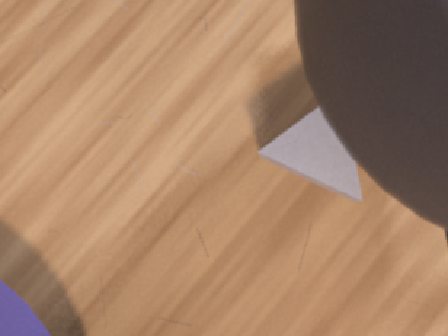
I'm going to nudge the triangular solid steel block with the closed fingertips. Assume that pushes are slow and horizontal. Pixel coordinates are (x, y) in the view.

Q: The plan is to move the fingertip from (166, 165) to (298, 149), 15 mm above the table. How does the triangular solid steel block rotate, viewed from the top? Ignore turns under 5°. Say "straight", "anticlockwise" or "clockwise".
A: straight
